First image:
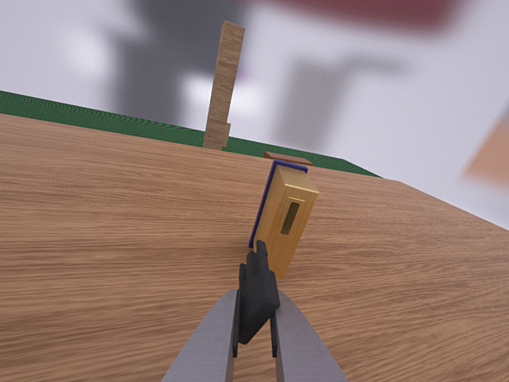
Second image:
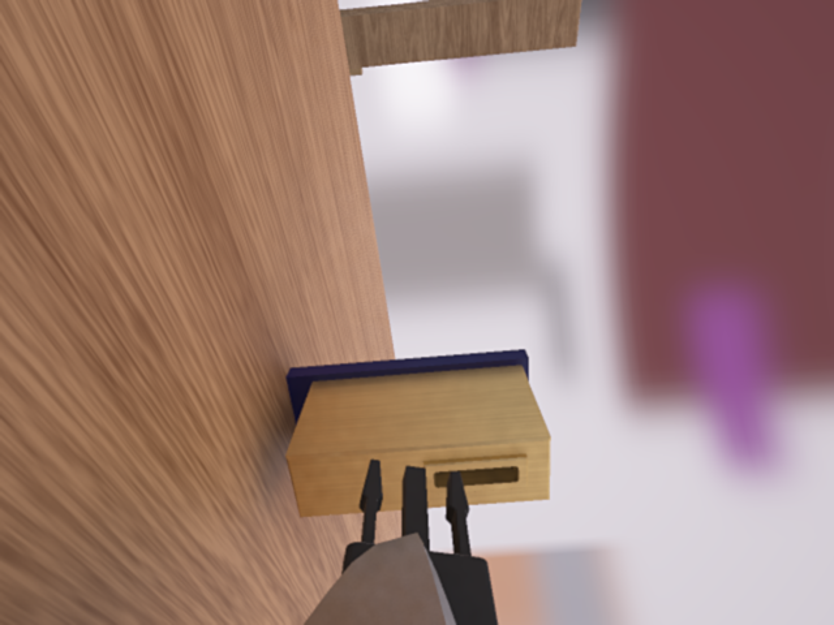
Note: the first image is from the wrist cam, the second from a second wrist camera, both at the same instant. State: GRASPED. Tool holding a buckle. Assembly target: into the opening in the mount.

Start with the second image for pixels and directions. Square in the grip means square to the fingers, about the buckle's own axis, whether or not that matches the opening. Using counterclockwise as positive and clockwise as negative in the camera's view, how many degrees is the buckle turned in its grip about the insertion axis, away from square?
-30.8°
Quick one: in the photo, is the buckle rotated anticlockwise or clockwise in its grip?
It's rotated clockwise in its grip.
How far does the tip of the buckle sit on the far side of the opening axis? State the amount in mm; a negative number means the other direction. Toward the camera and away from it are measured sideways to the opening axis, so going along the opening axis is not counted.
-23.9
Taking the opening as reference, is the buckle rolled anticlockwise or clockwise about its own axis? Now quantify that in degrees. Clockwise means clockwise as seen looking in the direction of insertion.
16.4° clockwise
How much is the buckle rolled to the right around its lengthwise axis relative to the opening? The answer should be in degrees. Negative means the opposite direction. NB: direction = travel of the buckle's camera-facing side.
16.4
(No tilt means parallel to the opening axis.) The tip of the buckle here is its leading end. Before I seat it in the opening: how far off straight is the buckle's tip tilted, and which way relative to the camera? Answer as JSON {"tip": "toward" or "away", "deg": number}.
{"tip": "toward", "deg": 2.0}
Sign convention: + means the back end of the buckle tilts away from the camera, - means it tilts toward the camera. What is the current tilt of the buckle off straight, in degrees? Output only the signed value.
+2.0
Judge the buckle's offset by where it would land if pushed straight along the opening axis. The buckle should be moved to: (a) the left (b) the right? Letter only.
b
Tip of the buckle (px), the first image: (252, 254)
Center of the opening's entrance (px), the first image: (289, 219)
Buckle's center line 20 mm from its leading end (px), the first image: (253, 279)
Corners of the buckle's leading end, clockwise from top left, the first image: (258, 239), (265, 242), (246, 268), (239, 265)
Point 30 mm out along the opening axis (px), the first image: (298, 245)
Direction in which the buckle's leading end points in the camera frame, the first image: [-0.05, -0.37, 0.93]
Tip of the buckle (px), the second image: (413, 473)
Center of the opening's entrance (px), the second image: (476, 477)
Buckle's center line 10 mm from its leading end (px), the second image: (414, 502)
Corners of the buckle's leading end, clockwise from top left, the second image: (370, 458), (460, 471), (455, 487), (367, 475)
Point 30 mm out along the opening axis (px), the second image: (488, 554)
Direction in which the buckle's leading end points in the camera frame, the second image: [-0.02, -0.42, 0.91]
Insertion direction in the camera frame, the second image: [0.00, -0.39, 0.92]
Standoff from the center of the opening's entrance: 23.8 mm
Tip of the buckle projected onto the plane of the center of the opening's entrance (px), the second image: (414, 420)
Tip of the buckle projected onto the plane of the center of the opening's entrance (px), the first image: (252, 232)
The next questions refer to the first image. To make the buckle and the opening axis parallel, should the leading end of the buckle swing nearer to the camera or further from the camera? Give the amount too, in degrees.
0.0°
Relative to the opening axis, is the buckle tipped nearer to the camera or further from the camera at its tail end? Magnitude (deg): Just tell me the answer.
0.0°
